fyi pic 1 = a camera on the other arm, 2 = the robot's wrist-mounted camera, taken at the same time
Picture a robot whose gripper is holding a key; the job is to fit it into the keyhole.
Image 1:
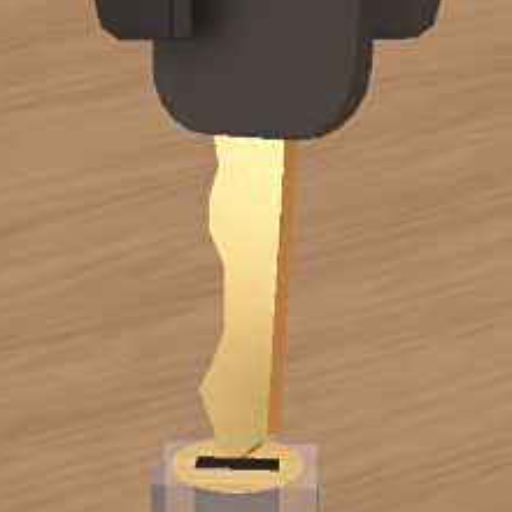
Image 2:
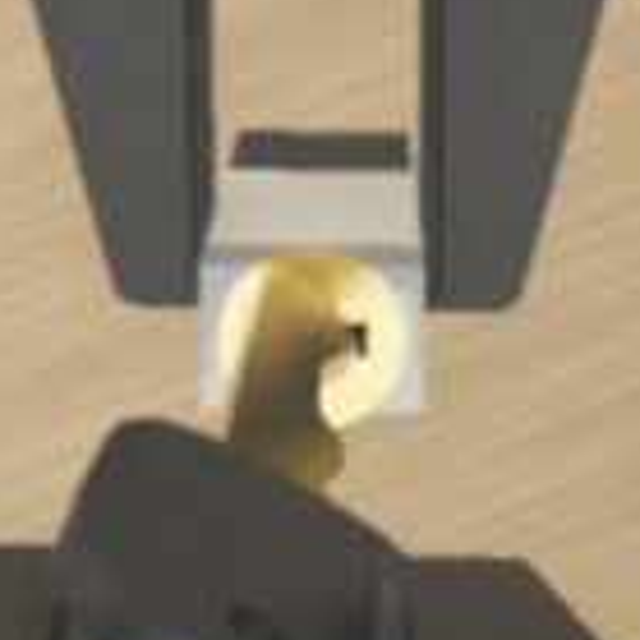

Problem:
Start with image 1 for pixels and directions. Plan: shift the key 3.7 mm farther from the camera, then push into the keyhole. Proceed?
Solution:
No. Tilt the key's rear end 3° left and 5° closer to the camera, pivoting on its tip. Twist it 29° counterclockwise, as seen from its rear end. Then make that move, and slide it straight in.

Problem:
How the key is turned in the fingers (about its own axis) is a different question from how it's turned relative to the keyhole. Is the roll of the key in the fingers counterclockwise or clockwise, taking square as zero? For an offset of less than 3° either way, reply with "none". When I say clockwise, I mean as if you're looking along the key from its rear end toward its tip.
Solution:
clockwise
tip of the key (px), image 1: (236, 451)
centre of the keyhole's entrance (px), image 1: (237, 463)
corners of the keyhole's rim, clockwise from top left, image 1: (197, 456), (279, 458), (278, 471), (194, 468)
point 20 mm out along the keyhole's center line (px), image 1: (237, 291)
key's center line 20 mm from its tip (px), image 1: (246, 269)
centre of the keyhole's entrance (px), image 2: (311, 338)
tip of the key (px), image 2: (309, 304)
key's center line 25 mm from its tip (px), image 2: (283, 440)
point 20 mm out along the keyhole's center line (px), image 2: (305, 421)
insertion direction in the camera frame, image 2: [0.08, -0.09, 0.99]
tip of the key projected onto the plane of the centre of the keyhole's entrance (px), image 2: (310, 293)
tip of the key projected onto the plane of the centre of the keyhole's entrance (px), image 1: (236, 478)

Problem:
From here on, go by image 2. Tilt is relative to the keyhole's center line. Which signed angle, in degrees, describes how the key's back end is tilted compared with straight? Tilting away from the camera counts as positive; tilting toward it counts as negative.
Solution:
+6°

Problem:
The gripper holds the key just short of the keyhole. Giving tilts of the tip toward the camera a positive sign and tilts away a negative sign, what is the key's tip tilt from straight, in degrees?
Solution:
+6°
